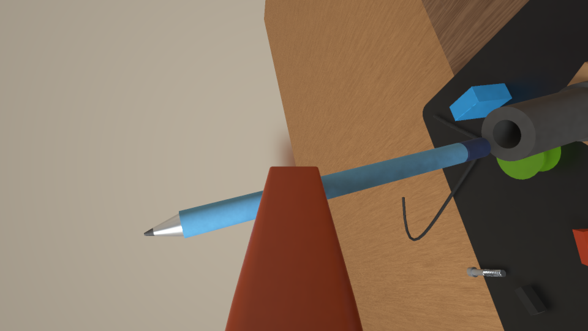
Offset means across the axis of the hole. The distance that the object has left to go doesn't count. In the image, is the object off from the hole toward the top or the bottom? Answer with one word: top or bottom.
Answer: bottom
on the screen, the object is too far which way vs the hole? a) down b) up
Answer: a
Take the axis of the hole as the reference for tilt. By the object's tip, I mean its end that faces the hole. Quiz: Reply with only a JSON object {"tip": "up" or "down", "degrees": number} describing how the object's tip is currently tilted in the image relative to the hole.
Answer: {"tip": "down", "degrees": 2}
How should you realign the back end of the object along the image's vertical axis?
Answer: Tilt it down
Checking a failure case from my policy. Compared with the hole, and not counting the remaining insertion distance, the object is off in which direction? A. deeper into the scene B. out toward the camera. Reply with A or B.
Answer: A
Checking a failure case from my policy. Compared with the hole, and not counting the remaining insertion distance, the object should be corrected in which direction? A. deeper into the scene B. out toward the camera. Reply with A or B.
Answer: B
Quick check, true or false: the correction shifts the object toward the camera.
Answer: True
